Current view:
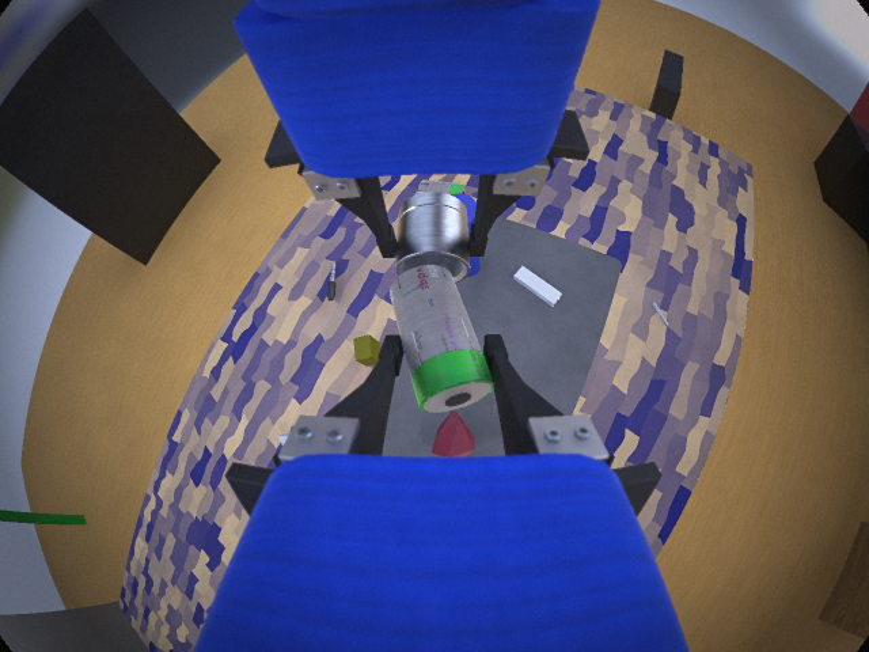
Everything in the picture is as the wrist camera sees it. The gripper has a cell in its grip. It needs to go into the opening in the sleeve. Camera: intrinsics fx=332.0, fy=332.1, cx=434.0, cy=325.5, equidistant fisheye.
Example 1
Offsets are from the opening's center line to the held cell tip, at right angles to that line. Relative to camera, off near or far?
Near
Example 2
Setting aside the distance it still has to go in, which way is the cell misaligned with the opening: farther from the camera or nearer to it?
Nearer
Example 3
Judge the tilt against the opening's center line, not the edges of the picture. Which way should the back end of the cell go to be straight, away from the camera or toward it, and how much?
Away from the camera, 13.8 degrees.
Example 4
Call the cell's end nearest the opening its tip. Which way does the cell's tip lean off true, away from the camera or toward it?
Away
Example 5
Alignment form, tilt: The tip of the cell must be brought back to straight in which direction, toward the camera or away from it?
The tip must be brought back 13.8° toward the camera.
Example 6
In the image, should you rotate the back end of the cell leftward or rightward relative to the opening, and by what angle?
Leftward, 15.4°
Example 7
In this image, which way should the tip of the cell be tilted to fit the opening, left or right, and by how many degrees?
Right, 15.4 degrees
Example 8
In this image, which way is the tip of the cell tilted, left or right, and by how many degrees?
Left, 15.4 degrees
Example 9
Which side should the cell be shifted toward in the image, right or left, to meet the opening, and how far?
Right, 6 mm
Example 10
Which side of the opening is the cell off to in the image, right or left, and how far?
Left, 6 mm
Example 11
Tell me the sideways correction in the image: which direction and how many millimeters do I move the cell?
Right, 6 mm
